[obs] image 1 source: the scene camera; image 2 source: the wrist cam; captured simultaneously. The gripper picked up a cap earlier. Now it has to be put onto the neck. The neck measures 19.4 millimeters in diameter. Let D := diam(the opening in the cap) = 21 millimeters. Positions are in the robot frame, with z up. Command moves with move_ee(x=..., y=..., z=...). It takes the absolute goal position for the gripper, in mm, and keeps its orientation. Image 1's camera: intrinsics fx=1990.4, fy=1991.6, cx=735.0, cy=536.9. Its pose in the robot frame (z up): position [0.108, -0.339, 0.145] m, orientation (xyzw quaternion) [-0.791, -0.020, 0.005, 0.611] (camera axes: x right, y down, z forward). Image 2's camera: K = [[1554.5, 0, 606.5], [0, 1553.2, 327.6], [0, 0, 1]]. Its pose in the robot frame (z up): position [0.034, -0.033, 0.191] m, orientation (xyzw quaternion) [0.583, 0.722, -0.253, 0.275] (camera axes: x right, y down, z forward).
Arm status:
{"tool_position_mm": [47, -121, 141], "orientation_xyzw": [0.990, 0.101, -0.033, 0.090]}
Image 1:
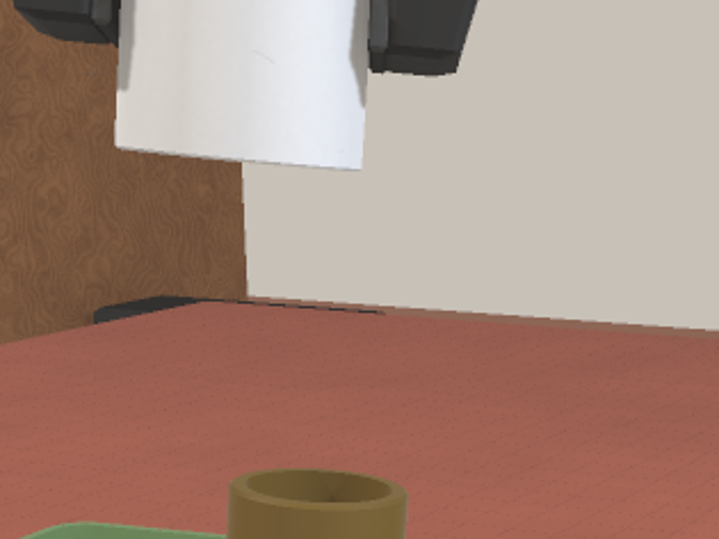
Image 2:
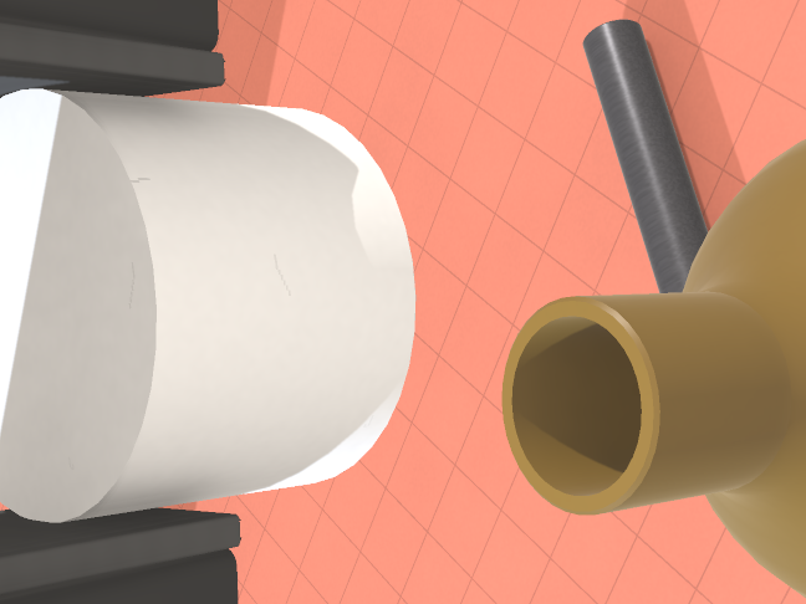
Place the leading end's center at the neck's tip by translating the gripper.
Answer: move_ee(x=56, y=-126, z=106)
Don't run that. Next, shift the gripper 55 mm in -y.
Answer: move_ee(x=47, y=-176, z=141)
